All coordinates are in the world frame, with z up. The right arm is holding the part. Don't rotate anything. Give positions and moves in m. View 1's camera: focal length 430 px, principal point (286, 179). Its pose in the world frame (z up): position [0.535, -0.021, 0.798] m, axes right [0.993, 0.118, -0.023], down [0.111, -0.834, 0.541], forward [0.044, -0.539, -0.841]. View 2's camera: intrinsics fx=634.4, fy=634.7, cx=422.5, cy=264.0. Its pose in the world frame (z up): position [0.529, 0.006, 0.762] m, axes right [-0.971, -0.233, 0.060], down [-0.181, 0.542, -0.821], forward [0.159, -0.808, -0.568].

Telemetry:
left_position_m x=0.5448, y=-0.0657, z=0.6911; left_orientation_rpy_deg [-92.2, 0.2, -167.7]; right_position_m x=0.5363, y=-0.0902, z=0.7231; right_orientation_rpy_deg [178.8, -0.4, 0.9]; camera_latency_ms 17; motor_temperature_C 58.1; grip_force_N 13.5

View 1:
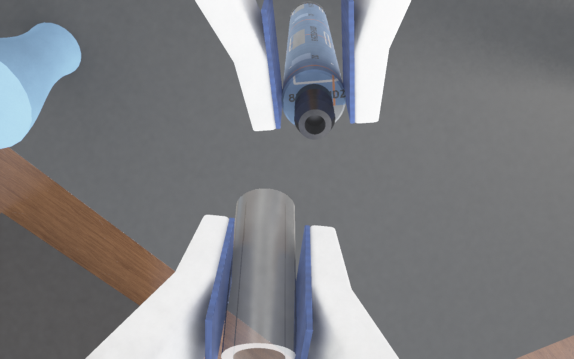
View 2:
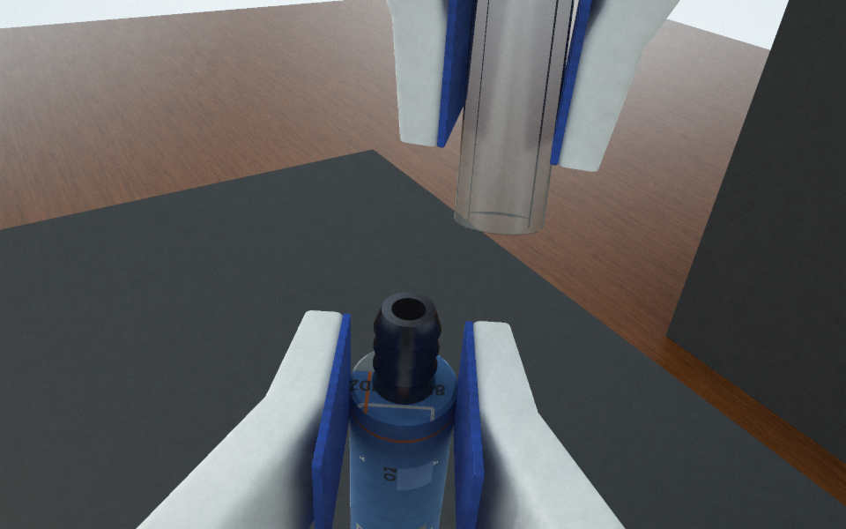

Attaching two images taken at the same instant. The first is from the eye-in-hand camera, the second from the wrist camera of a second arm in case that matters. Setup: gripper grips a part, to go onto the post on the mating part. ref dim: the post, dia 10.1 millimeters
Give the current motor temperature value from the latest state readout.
58.1 C
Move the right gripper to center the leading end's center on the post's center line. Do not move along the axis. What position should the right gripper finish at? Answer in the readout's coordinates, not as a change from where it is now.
x=0.5458, y=-0.0668, z=0.7227
